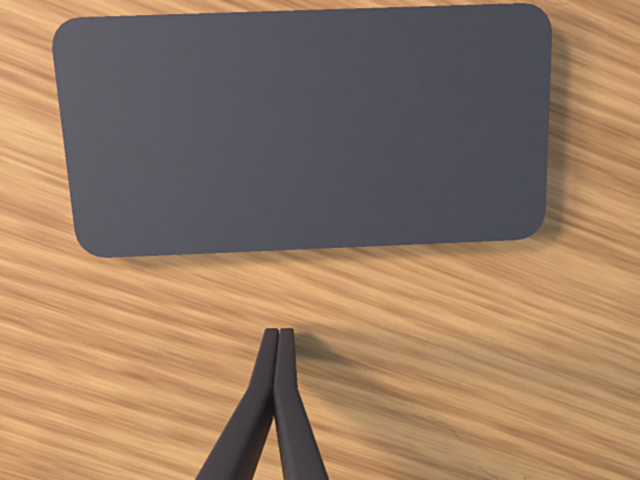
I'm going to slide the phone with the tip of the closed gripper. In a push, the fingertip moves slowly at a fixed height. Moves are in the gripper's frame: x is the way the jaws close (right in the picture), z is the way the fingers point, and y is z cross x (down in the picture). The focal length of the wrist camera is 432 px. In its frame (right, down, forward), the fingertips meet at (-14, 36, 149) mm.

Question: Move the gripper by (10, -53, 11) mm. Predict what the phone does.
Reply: It slides along with almost no turn.

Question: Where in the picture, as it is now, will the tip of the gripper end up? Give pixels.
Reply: (309, 186)
